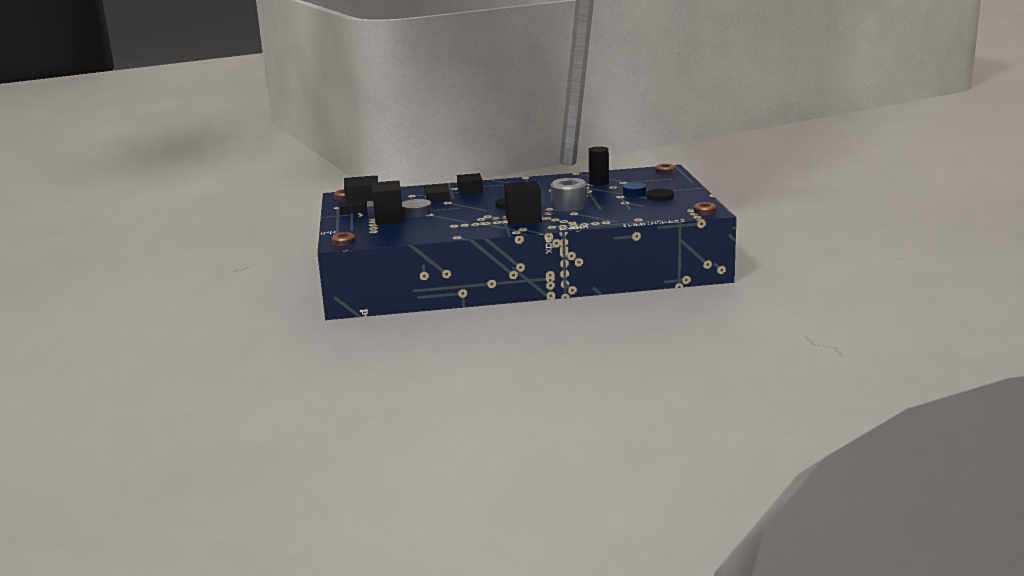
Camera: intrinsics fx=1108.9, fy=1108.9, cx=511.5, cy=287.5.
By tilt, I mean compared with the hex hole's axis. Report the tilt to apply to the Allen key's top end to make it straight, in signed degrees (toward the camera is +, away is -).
-2.2°
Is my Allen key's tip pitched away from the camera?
Yes.
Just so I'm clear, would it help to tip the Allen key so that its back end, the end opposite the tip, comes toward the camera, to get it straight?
No
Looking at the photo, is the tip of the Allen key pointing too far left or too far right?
It's pointing too far left.
